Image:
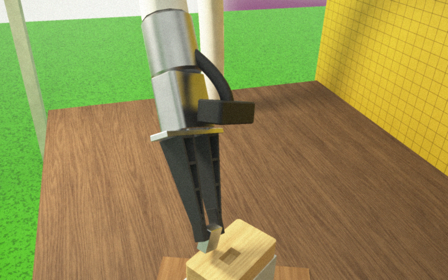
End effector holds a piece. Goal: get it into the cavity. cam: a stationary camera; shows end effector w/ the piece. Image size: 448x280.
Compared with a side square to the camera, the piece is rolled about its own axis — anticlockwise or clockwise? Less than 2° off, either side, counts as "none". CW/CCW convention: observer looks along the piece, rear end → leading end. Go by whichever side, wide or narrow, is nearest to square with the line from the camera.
clockwise

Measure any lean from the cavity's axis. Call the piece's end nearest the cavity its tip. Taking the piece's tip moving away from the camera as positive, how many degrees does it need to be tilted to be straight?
17°

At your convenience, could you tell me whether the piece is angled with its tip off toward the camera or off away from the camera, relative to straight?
Toward

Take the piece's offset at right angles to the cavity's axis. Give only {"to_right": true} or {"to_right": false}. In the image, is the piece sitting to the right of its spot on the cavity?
{"to_right": false}

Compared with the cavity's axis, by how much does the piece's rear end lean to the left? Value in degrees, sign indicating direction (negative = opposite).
-12

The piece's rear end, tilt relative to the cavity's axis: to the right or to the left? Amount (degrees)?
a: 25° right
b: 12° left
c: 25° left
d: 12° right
d

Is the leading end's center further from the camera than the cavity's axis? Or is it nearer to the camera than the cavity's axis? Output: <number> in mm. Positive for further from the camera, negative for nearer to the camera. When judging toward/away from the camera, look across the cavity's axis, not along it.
1.5
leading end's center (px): (206, 248)
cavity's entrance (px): (230, 255)
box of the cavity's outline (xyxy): [218, 247, 241, 265]
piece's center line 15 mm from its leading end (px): (210, 236)
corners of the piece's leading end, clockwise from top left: (197, 248), (208, 244), (215, 248), (205, 253)
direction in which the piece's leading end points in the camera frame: [-0.24, 0.94, 0.24]
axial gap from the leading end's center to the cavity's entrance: 7.7 mm
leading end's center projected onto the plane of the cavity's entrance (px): (206, 254)
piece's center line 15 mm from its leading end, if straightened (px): (206, 238)
